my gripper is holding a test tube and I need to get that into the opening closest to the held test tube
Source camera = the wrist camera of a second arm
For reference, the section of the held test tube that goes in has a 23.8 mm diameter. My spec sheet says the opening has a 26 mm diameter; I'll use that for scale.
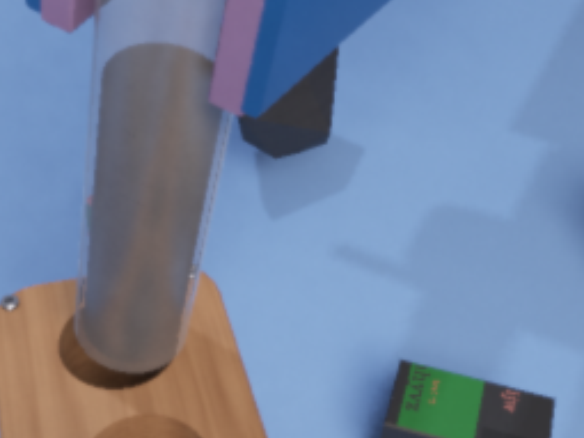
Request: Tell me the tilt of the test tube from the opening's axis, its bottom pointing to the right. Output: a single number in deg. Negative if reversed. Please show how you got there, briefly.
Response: Bottom at (130, 327)
50 mm back along its center line: (154, 158)
If it were straight, that would be at (113, 143)
The difference has a component of 38.2 px to the right
At about 5.74 px/mm, that's 38.2 / 5.74 = 6.7 mm
Its upper end leans asin(6.7 / 50) = 8° that way, so its bottom points to the left
Answer: -8
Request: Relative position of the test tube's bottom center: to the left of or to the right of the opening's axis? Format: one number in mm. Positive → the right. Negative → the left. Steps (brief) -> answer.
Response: Bottom at (130, 327), opening at (118, 341)
Gap along the axis ≈ 6.1 mm
Pushed straight in, it lands at (132, 346)
Its miss has a component of 13.7 px to the right
Scale that way ≈ 4.65 px/mm
Offset = 13.7 / 4.65 = 2.9 mm
Answer: 2.9
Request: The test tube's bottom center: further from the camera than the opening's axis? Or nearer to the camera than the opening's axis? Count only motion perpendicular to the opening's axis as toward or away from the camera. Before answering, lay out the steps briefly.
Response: Bottom at (130, 327), opening at (118, 341)
Gap along the axis ≈ 6.1 mm
Pushed straight in, it lands at (132, 346)
Its miss has a component of 6.3 px nearer to the camera
Scale that way ≈ 3.59 px/mm
Offset = 6.3 / 3.59 = 1.8 mm
Answer: nearer
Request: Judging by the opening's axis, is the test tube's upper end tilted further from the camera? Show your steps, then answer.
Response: If it were straight, the test tube would be seen about 40° from end-on
It's seen about 36° from end-on
Its upper end leans 40 - 36 = 4° nearer to the camera, so its bottom points further from the camera
Answer: no
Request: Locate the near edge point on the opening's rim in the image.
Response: (122, 389)
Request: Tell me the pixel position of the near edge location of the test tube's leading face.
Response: (134, 370)
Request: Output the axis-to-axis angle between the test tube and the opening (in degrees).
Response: 9
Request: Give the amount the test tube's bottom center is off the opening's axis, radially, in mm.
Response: 3.4
